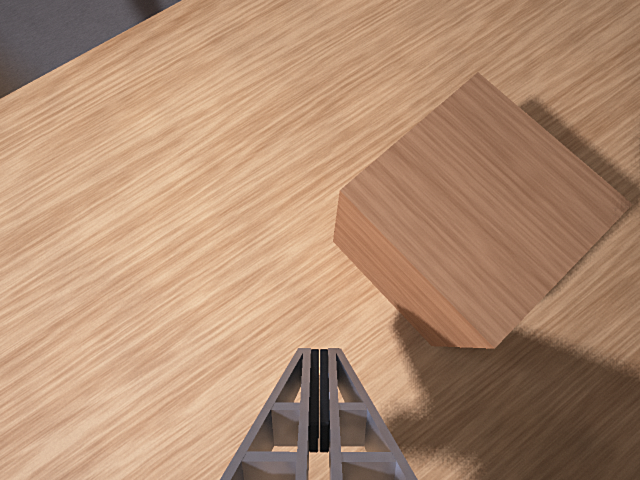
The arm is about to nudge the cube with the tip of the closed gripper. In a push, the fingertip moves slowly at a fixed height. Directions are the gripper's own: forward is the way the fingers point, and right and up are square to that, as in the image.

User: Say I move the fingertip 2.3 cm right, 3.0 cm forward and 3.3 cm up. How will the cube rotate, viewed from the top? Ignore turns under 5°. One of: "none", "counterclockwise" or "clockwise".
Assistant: clockwise

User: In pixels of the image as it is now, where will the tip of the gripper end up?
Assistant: (393, 213)

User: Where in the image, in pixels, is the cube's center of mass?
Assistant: (451, 226)

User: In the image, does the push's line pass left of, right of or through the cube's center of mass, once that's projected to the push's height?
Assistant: Left of it

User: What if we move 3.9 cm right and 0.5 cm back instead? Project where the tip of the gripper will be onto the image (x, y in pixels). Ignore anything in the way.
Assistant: (461, 376)

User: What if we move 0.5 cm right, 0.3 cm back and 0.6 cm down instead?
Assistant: (335, 385)

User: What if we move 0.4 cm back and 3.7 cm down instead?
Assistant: (319, 456)

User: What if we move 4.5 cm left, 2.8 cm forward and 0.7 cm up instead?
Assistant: (188, 286)

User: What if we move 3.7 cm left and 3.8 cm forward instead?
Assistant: (222, 285)

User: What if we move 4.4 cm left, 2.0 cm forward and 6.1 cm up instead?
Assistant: (150, 130)

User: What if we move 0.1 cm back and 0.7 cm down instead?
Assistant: (319, 381)

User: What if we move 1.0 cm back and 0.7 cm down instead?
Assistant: (319, 408)
